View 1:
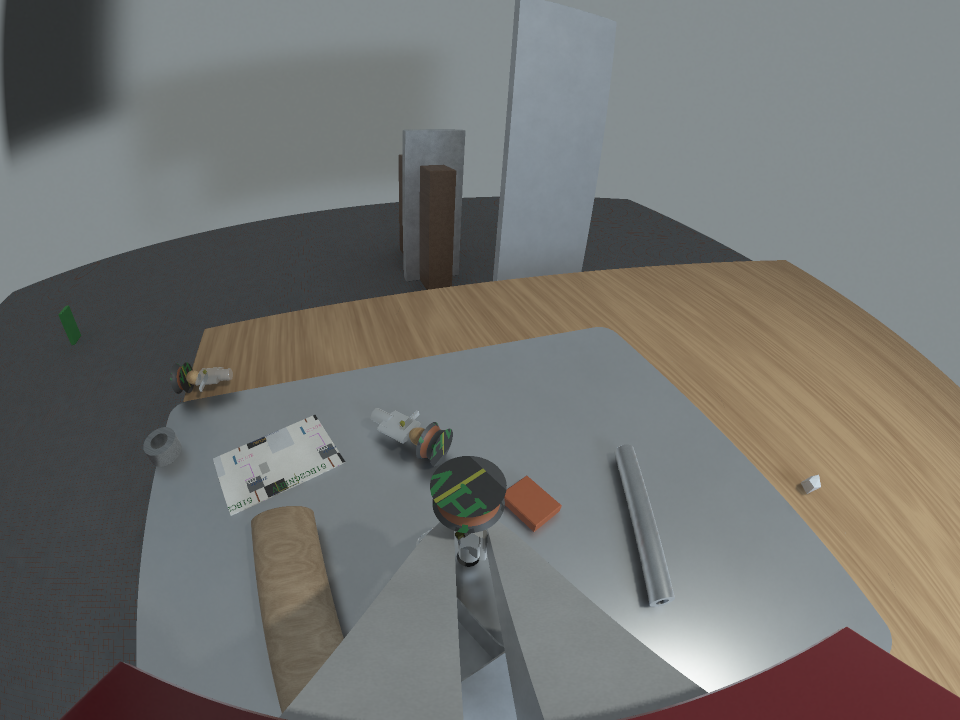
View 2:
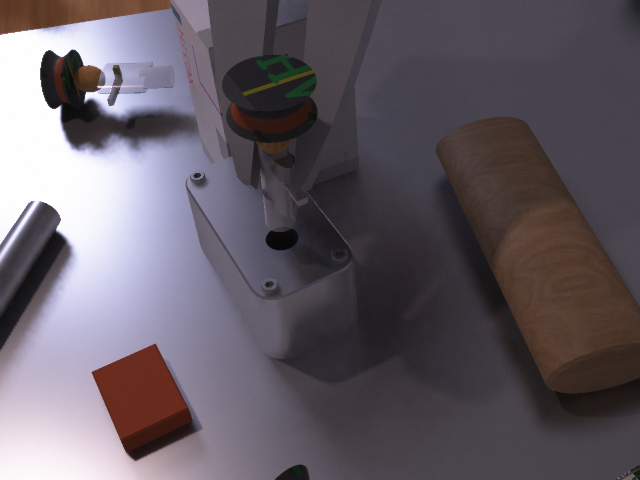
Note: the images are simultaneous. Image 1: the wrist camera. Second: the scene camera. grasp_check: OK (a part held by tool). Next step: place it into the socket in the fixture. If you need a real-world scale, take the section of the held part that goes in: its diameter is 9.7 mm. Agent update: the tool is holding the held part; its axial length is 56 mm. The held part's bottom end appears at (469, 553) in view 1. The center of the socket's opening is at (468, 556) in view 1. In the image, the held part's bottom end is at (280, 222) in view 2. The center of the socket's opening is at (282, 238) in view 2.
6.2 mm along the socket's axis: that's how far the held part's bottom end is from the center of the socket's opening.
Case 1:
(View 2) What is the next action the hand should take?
Tilt the part's rear end 3° left, pivoting on its tip. Move the part 1.4 mm toward the camera. Then push it straight in.
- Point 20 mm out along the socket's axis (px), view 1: (470, 537)
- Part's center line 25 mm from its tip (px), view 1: (468, 527)
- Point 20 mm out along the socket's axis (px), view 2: (275, 194)
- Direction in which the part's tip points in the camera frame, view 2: [0.03, 0.69, 0.72]
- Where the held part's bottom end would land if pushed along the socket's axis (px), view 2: (282, 235)
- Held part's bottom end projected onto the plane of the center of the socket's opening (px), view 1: (468, 559)
